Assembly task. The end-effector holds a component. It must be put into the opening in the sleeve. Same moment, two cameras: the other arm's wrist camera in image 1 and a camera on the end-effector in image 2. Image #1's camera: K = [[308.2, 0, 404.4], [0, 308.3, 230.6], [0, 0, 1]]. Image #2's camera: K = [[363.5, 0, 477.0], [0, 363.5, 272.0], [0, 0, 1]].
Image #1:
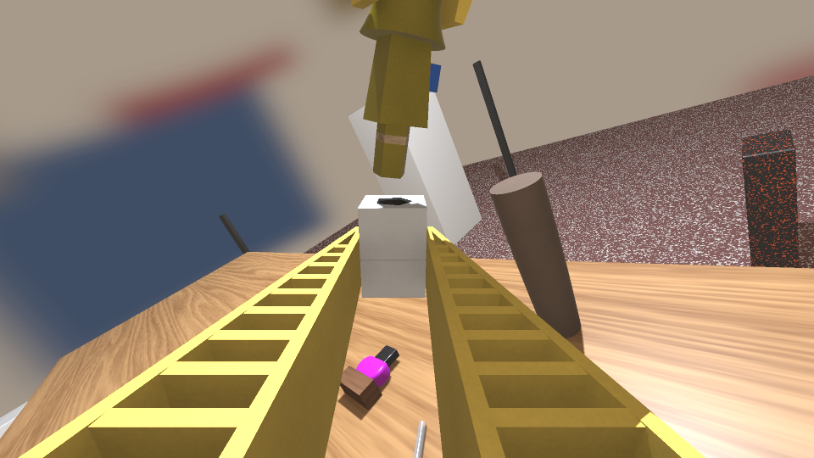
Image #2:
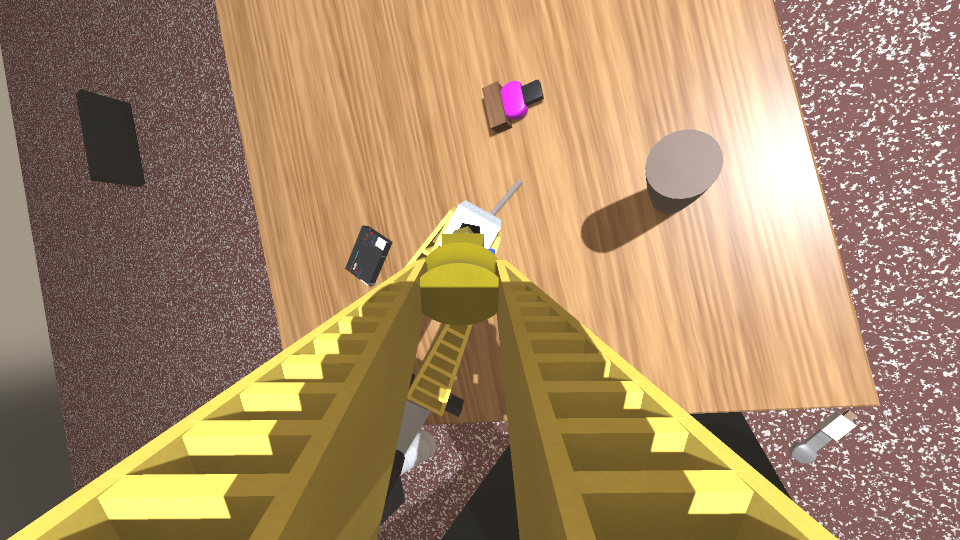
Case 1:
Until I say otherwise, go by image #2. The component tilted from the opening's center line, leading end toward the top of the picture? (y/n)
Yes

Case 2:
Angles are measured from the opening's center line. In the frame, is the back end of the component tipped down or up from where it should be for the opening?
down

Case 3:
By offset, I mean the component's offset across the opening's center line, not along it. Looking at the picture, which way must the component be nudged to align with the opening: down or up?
Down

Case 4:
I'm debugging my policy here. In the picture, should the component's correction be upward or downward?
Downward

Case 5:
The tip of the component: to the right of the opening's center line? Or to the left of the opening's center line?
Left

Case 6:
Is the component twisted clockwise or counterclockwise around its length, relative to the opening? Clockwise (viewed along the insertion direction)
Counterclockwise

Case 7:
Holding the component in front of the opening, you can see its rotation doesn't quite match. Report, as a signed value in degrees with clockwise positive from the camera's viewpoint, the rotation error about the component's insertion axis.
-28 degrees

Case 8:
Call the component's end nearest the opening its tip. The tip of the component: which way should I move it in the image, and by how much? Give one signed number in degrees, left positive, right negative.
-5°

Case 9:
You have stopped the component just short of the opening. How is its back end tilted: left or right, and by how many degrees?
Right, 5°
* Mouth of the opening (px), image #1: [393, 201]
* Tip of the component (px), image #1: [389, 175]
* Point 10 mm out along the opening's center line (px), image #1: [393, 176]
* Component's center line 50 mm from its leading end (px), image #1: [405, 29]
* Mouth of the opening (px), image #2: [468, 236]
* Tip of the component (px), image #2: [464, 237]
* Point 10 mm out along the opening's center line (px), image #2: [467, 239]
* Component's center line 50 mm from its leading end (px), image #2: [461, 273]
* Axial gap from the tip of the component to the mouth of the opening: 11 mm
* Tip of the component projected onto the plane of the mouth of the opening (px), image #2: [466, 234]
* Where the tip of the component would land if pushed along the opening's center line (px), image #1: [389, 201]
